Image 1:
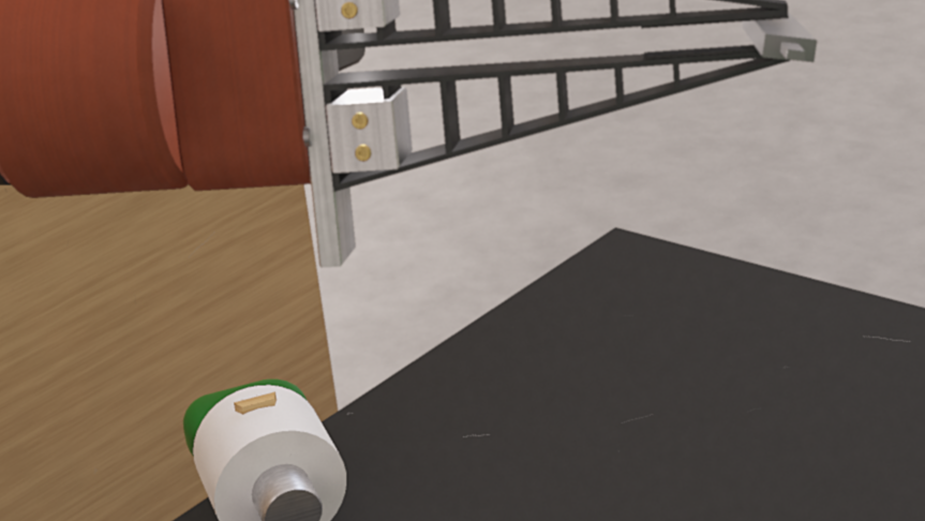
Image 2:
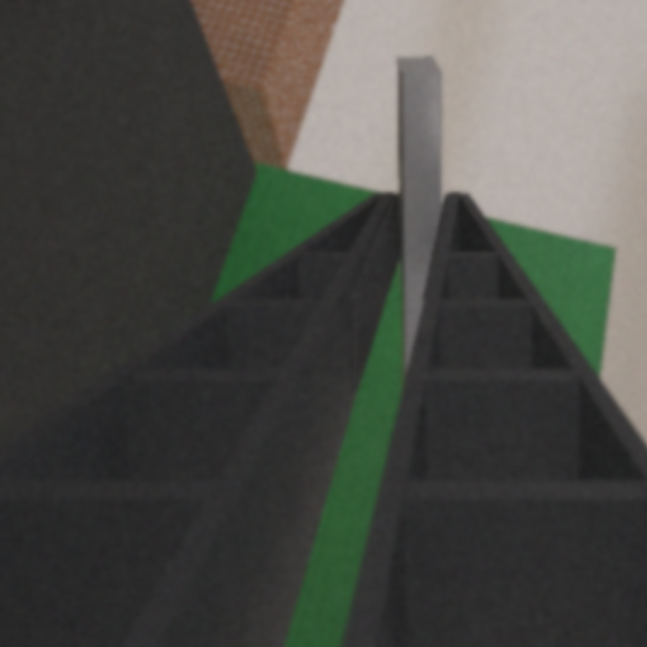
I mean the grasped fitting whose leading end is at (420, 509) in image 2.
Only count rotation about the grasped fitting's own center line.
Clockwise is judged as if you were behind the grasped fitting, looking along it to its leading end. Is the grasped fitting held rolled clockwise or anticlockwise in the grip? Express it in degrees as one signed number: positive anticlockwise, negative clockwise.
11
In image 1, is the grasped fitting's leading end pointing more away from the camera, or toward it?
Toward
